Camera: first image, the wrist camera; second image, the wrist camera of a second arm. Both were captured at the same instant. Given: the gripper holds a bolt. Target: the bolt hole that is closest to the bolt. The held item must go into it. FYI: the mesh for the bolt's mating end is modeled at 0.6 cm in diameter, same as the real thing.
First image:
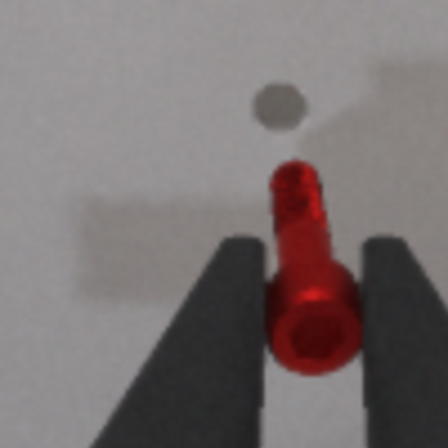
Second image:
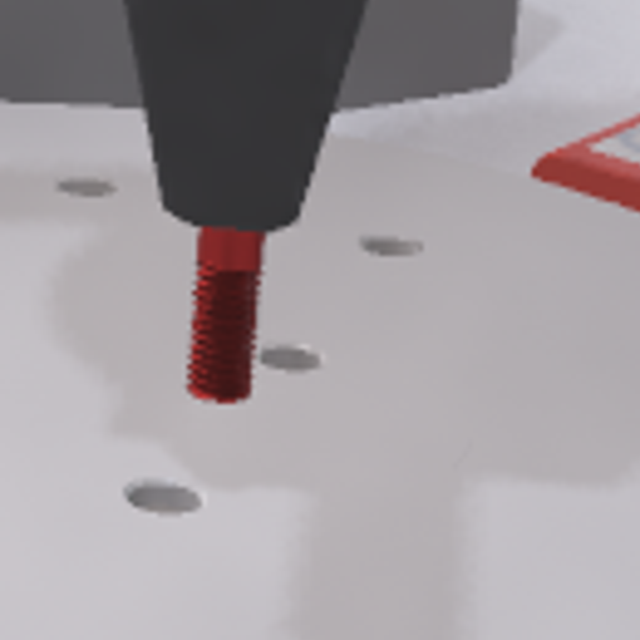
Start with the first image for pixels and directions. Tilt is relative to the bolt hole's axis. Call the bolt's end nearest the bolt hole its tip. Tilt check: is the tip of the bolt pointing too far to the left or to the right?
left

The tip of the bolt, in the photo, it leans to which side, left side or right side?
left

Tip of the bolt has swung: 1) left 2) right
1

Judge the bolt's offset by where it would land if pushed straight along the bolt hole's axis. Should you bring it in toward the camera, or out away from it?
In toward the camera

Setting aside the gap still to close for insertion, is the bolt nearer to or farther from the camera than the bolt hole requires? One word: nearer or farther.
farther

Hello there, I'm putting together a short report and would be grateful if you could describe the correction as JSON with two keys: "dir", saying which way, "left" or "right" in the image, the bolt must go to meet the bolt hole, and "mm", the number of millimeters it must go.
{"dir": "left", "mm": 2.1}

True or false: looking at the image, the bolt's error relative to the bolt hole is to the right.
True

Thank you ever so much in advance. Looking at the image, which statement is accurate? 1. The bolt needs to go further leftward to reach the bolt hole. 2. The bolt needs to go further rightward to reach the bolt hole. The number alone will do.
1
